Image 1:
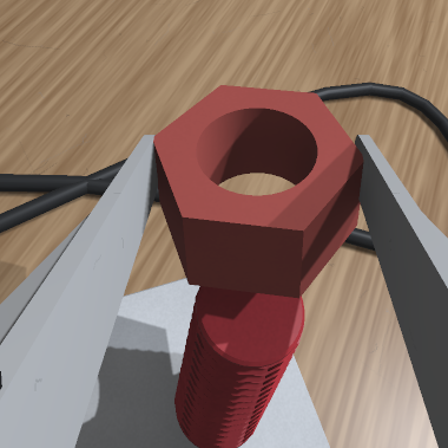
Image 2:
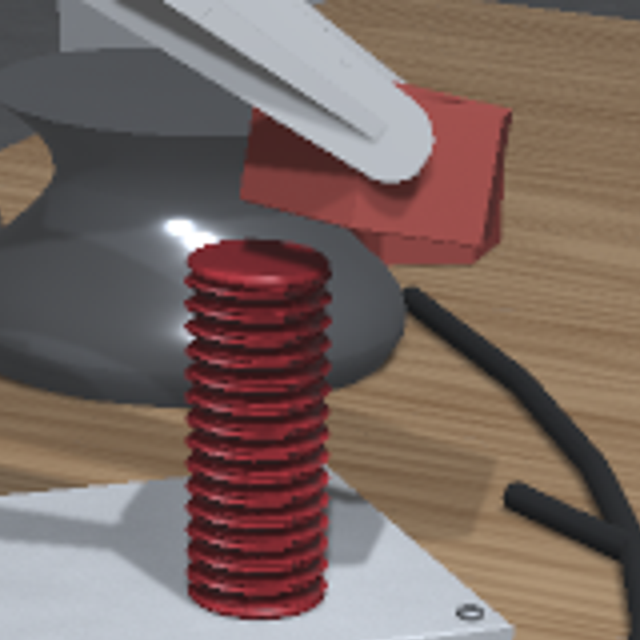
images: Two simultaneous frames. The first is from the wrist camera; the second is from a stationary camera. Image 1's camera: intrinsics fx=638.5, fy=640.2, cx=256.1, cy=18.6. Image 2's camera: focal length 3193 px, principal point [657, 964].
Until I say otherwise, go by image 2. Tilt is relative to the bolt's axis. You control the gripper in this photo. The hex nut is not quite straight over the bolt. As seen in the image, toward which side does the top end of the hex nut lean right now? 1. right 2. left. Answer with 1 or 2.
1
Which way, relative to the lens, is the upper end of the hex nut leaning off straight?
Away from the lens
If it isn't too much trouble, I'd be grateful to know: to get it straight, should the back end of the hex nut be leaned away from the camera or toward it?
Toward
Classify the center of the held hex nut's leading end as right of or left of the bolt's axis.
Right
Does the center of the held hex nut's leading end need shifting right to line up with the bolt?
No
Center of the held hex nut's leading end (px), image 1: [256, 214]
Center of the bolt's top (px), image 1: [251, 306]
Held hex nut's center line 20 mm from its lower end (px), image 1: [256, 149]
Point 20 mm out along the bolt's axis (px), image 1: [268, 259]
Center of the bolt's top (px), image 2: [258, 257]
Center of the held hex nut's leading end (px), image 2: [368, 218]
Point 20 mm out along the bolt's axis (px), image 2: [259, 132]
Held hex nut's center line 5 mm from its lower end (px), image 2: [373, 187]
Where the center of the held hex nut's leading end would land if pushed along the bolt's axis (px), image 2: [367, 261]
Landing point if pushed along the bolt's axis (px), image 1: [251, 231]
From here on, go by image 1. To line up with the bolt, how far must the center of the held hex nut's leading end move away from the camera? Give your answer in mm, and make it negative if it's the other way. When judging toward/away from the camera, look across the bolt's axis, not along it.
-16.6
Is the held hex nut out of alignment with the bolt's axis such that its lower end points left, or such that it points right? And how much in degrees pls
Right, 11 deg
